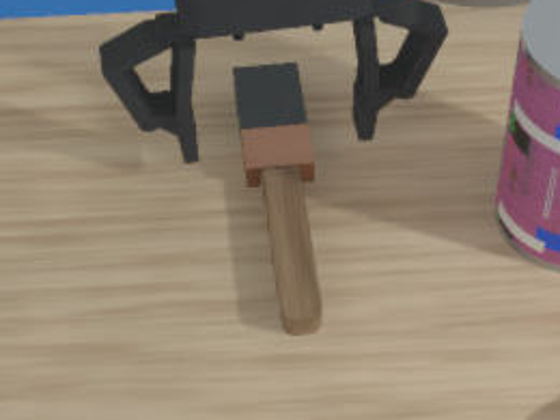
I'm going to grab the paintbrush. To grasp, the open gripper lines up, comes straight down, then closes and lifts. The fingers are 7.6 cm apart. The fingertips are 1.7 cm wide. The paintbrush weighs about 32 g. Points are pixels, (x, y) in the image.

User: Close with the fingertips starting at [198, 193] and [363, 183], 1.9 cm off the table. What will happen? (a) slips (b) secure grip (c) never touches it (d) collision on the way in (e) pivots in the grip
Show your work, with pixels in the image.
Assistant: Way in: clear.
Between the pads: nothing. They close 0.7 cm short of it.
Answer: c
